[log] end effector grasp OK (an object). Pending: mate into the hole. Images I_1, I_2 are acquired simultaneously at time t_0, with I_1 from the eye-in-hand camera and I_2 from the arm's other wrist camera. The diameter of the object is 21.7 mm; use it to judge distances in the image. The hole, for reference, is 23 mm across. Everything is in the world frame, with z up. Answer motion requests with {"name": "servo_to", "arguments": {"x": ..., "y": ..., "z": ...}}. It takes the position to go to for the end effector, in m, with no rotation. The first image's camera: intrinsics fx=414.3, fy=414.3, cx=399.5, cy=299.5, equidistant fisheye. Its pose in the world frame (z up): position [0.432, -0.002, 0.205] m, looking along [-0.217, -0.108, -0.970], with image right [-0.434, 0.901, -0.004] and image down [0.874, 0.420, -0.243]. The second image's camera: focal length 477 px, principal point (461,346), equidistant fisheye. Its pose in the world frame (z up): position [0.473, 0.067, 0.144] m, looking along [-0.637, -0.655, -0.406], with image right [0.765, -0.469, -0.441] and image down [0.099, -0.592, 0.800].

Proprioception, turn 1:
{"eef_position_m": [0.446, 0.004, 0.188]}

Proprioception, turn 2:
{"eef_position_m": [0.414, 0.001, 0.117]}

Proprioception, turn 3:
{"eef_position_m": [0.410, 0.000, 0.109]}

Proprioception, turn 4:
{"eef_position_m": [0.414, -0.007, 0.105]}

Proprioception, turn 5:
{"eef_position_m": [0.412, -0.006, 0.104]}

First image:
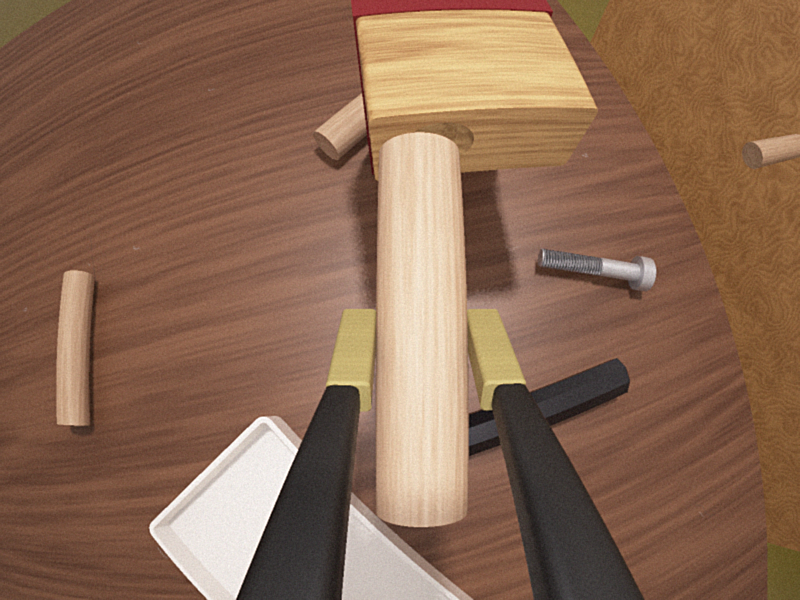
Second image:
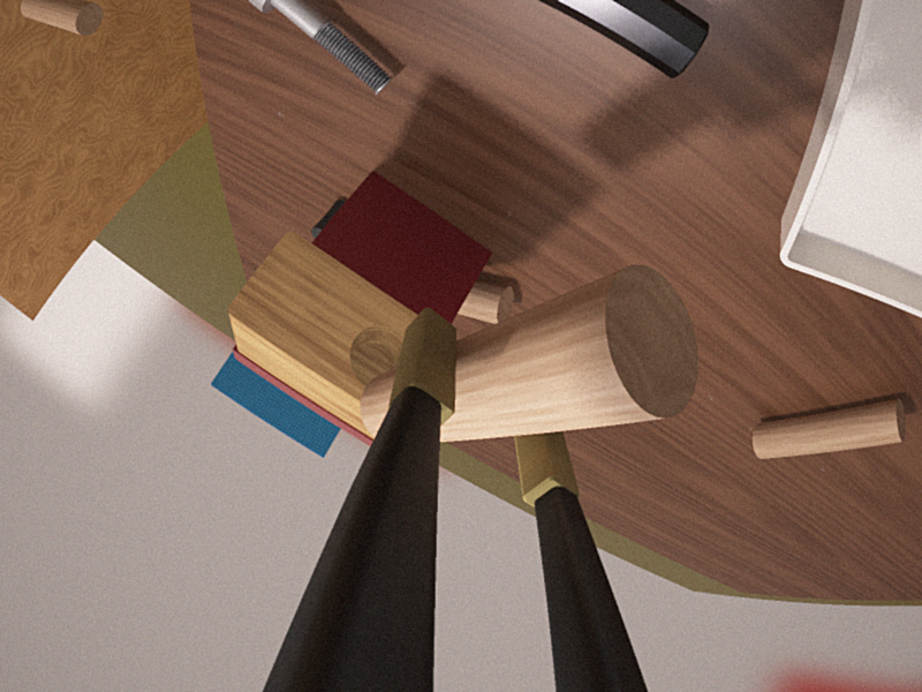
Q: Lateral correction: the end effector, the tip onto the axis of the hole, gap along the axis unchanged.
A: {"name": "servo_to", "arguments": {"x": 0.407, "y": 0.002, "z": 0.088}}
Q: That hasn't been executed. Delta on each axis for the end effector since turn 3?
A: [0.002, -0.006, -0.005]
